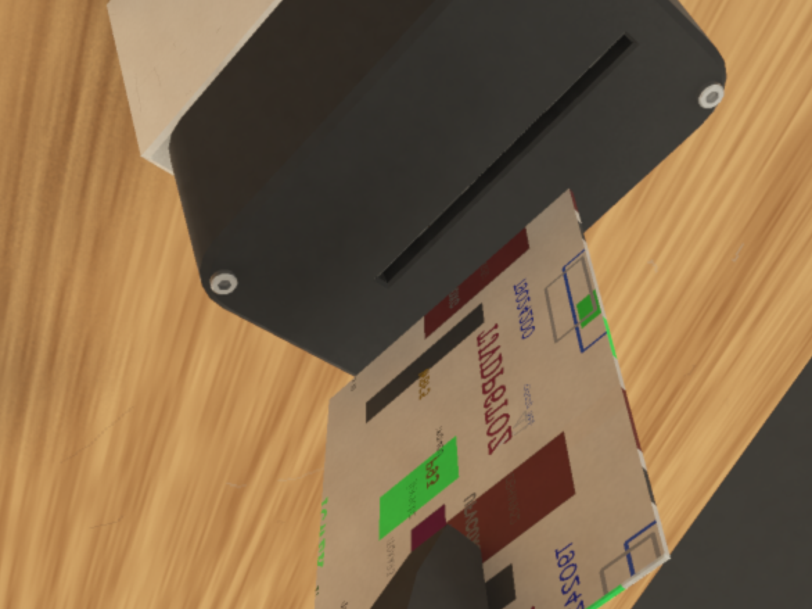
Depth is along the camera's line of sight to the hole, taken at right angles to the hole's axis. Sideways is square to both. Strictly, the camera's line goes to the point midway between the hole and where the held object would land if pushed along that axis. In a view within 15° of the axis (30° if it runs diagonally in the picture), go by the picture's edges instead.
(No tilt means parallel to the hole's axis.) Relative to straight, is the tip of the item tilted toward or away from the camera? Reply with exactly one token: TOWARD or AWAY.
AWAY
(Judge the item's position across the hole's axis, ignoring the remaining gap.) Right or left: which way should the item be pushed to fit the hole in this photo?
It should be pushed to the right.
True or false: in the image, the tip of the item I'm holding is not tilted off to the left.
True
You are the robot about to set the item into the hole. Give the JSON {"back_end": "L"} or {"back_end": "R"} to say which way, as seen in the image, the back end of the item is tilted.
{"back_end": "L"}
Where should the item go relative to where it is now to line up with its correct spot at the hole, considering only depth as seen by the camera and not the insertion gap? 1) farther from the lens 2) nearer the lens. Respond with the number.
2
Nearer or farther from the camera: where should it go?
nearer
